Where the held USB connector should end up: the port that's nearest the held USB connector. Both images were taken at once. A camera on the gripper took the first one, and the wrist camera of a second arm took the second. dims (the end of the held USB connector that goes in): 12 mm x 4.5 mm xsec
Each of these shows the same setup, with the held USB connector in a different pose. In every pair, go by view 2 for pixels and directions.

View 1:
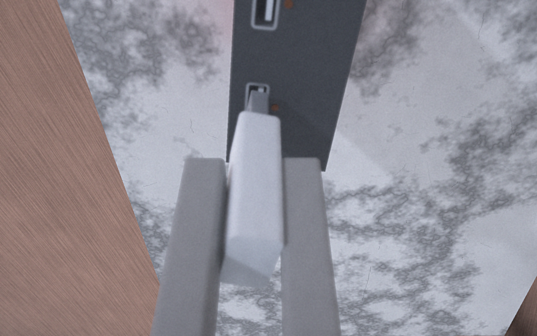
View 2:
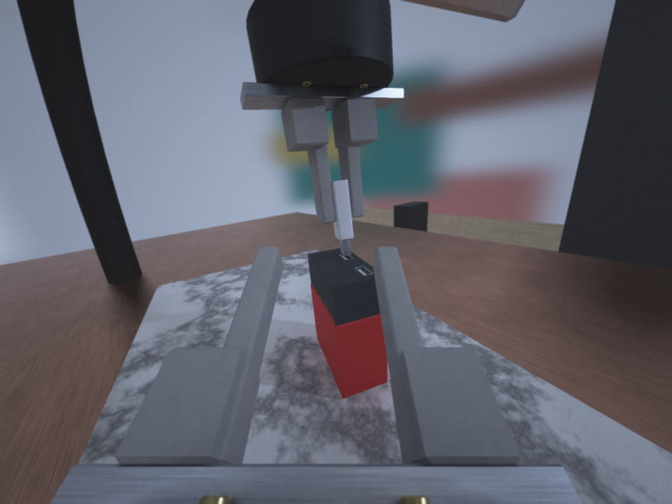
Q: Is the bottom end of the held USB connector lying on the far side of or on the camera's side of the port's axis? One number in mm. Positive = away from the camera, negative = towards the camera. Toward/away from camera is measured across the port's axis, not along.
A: 0.0
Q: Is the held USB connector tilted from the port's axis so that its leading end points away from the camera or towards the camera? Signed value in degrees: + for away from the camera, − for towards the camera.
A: -2
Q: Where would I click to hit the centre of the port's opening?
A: (346, 256)
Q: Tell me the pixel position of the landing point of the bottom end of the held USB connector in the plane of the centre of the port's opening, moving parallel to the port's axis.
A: (346, 256)

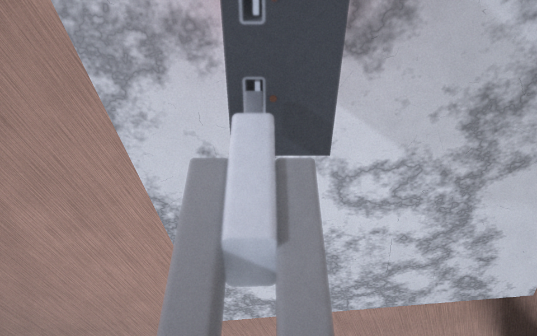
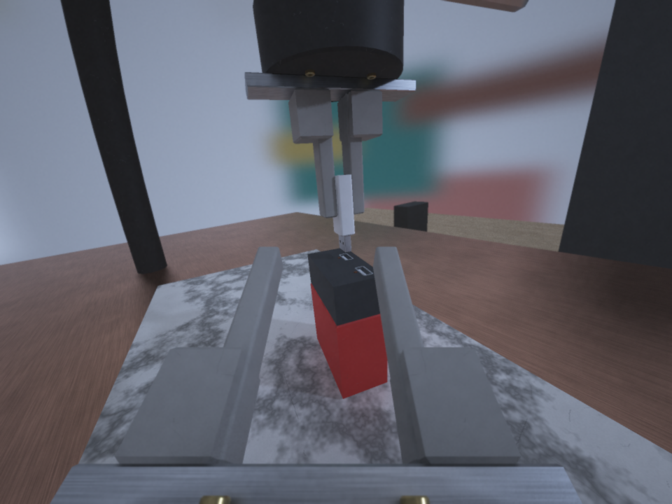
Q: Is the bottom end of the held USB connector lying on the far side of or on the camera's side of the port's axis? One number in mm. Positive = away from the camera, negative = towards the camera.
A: -0.1
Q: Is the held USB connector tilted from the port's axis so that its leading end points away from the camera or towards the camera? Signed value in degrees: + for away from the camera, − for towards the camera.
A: 0
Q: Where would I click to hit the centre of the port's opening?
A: (346, 256)
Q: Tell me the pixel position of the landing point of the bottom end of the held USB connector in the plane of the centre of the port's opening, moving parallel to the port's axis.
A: (345, 256)

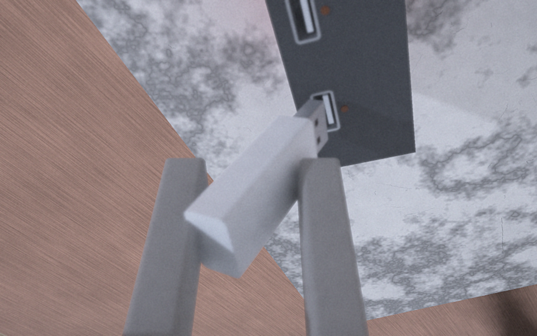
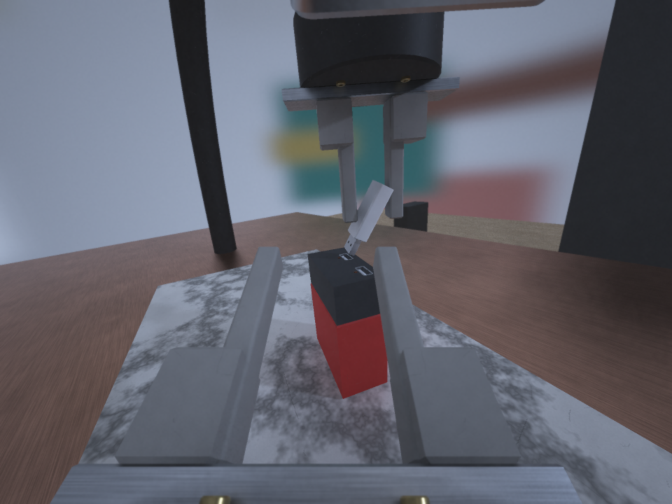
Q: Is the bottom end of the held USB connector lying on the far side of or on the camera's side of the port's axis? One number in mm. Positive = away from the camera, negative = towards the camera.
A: -0.3
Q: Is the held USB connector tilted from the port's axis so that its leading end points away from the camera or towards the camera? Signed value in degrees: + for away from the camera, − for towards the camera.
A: 0
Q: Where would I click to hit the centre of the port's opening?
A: (346, 256)
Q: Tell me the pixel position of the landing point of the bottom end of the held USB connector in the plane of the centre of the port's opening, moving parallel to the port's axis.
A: (349, 256)
